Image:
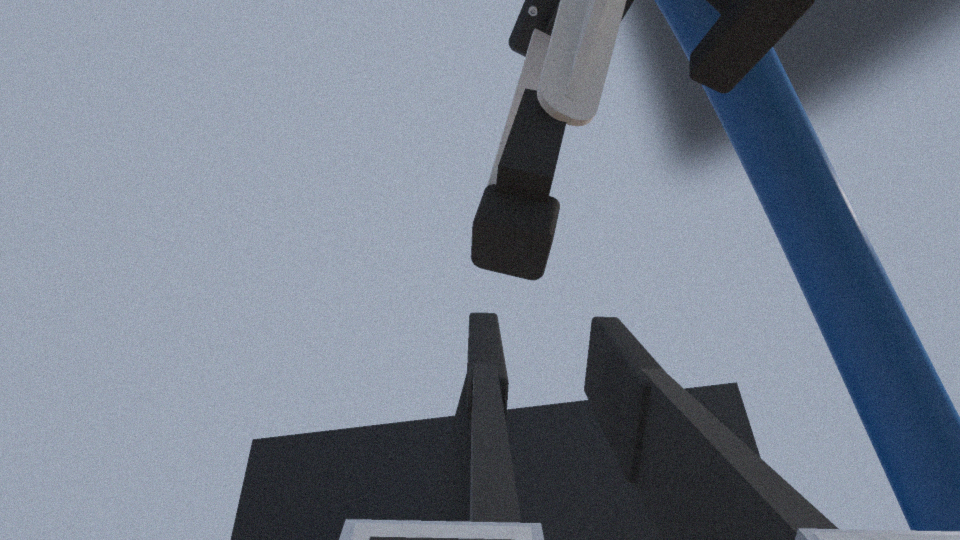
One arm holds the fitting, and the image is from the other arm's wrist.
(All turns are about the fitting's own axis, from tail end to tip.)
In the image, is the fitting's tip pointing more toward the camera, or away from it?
toward
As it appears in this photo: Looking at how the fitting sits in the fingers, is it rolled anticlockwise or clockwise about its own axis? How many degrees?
16.7° anticlockwise
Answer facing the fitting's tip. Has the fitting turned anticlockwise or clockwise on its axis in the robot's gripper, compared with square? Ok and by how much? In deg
16.7° anticlockwise
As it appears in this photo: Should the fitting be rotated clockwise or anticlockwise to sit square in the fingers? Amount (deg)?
16.7° clockwise
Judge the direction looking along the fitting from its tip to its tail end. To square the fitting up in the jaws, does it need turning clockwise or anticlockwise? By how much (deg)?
16.7° clockwise
